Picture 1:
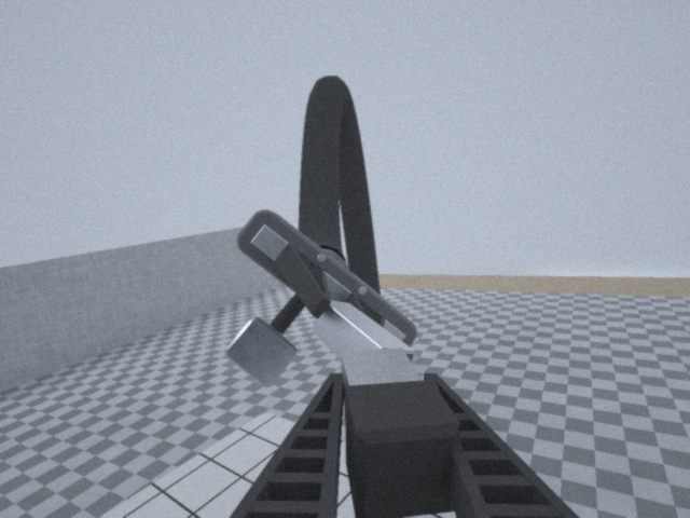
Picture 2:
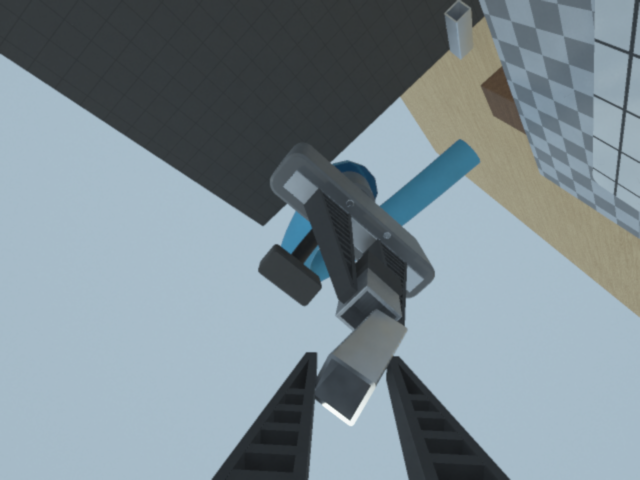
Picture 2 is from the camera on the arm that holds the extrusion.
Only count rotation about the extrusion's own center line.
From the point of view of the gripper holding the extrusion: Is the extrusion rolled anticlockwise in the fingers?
No

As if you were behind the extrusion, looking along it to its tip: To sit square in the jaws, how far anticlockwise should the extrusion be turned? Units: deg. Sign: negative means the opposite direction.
25
